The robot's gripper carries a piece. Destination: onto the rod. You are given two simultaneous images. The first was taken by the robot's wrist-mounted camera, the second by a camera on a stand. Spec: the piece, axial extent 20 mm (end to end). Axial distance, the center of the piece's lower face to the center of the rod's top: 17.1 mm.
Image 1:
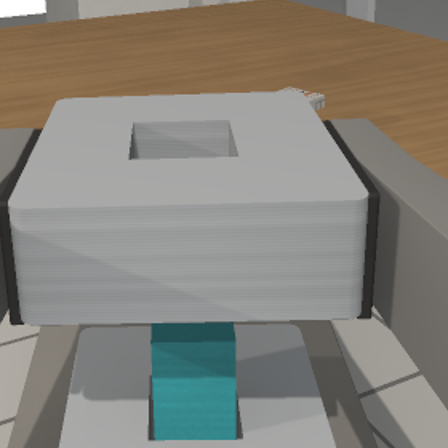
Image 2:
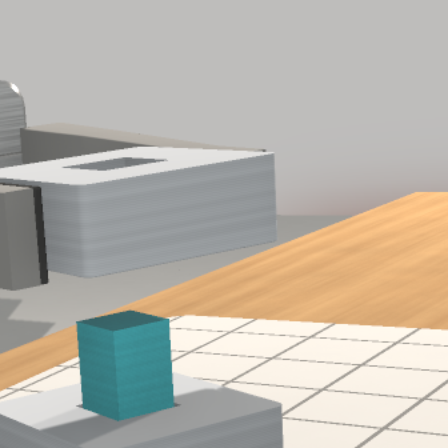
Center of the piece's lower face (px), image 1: (184,237)
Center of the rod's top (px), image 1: (191,316)
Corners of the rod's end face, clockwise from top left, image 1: (152,293), (228,292), (236,341), (150,342)
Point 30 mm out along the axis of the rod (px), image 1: (188,173)
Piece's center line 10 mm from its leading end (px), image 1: (183,188)
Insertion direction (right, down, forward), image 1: [0.04, 0.95, 0.30]
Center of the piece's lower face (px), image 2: (120,248)
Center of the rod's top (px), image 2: (122,320)
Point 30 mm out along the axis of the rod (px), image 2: (113,193)
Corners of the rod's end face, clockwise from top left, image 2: (76,321), (130,310), (169,319), (113,331)
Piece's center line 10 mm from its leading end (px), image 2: (117,205)
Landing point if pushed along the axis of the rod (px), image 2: (124,319)
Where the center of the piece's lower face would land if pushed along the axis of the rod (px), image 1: (186,317)

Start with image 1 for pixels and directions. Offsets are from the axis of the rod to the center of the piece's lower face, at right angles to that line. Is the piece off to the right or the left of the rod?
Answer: It's off to the left.

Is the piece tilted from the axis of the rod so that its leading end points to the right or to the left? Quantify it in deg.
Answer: 0 degrees

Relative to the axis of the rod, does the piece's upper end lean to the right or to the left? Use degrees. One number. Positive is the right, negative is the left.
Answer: 0

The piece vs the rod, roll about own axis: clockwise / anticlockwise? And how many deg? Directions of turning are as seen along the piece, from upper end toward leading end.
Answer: 0 degrees

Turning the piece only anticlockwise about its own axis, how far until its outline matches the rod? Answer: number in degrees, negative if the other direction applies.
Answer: 0
